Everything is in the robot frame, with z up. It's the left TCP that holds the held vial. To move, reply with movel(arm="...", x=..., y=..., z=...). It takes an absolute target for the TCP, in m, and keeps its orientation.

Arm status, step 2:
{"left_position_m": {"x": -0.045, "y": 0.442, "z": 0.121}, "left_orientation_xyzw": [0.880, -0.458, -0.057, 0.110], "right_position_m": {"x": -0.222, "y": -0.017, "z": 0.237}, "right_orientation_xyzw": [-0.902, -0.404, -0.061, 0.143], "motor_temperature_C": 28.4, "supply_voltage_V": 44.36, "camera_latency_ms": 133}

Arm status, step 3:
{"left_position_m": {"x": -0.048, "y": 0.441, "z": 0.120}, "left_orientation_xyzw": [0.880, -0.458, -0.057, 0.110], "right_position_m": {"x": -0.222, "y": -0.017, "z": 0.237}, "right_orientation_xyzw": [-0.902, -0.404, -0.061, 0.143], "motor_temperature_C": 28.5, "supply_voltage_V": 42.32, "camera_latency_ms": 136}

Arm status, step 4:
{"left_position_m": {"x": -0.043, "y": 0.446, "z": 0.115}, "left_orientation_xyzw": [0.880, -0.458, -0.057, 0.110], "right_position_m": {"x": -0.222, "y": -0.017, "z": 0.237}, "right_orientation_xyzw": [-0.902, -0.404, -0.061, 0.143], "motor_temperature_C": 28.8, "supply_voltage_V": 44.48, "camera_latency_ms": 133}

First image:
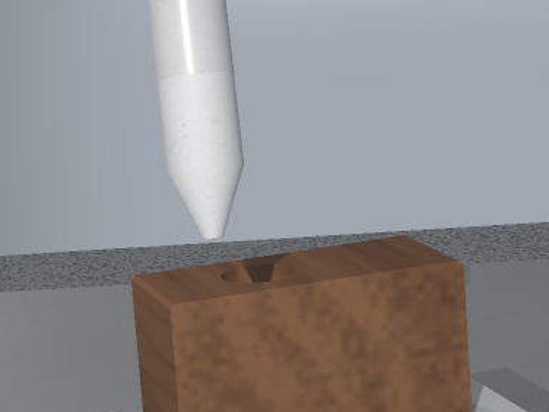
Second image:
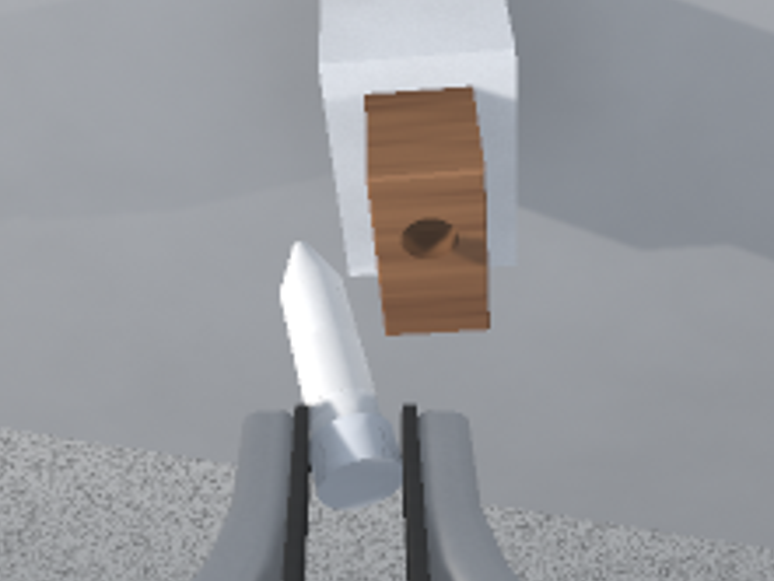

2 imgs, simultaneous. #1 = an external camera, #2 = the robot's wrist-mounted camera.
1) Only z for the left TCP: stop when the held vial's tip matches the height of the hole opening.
movel(arm="left", x=-0.043, y=0.446, z=0.103)

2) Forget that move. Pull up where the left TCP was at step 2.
{"x": -0.045, "y": 0.442, "z": 0.121}

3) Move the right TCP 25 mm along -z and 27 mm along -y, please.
movel(arm="right", x=-0.222, y=-0.044, z=0.212)
